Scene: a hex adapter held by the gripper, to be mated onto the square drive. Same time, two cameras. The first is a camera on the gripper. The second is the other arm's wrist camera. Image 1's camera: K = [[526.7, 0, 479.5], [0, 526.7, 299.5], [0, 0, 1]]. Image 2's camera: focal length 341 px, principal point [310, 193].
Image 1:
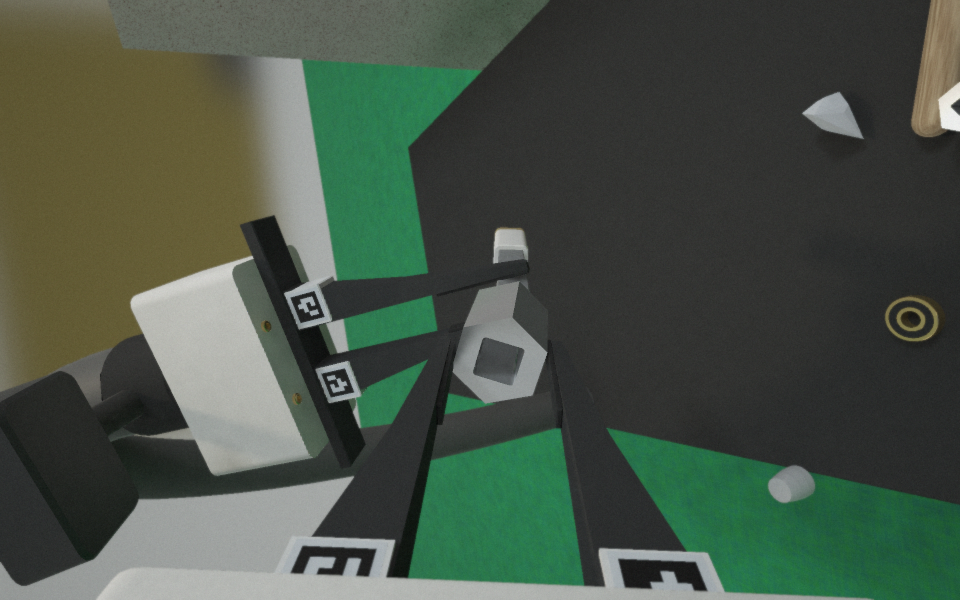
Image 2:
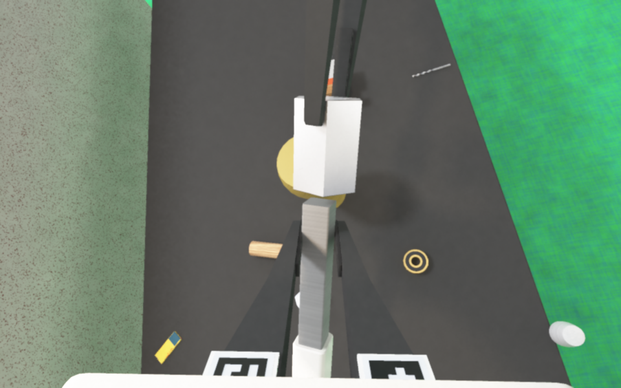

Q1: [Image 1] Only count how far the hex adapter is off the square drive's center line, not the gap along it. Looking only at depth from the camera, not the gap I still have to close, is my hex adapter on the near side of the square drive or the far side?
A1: It's on the far side.
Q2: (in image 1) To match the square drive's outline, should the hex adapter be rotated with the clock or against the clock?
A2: against
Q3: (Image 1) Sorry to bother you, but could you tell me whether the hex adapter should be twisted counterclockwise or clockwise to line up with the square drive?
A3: Counterclockwise
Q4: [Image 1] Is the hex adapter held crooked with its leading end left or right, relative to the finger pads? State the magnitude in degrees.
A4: 4.6° right
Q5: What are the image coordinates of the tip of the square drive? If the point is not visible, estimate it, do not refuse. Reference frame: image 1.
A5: [512, 305]
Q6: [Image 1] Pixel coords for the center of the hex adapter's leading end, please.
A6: [507, 318]
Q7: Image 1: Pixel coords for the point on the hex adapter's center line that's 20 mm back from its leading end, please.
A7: [503, 339]
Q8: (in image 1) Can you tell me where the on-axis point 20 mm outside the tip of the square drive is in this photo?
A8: [513, 323]
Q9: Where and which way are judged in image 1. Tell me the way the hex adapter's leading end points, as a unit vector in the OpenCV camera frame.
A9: [0.13, -0.32, 0.94]
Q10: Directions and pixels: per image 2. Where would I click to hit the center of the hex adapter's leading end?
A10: [324, 185]
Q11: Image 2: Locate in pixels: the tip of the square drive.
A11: [319, 202]
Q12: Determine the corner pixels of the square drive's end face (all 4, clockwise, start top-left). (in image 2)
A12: [302, 203], [311, 197], [336, 200], [329, 207]
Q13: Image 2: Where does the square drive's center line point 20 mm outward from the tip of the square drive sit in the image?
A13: [321, 158]
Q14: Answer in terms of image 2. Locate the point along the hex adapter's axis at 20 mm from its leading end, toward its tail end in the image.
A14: [326, 141]
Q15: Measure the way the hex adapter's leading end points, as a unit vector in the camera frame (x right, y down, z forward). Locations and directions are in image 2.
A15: [-0.03, 0.94, 0.33]
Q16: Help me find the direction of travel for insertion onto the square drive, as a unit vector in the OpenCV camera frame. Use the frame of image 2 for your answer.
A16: [-0.04, 0.97, 0.25]
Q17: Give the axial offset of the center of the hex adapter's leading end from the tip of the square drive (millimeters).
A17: 8.3
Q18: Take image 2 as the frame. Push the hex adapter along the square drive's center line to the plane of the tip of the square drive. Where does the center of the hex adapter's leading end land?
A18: [323, 203]
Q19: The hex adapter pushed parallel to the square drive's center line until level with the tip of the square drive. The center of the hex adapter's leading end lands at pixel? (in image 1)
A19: [507, 311]
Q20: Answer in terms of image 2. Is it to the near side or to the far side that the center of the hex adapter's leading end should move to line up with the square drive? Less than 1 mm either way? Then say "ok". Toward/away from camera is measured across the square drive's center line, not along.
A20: far side
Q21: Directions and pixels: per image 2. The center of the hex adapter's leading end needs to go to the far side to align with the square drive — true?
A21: yes
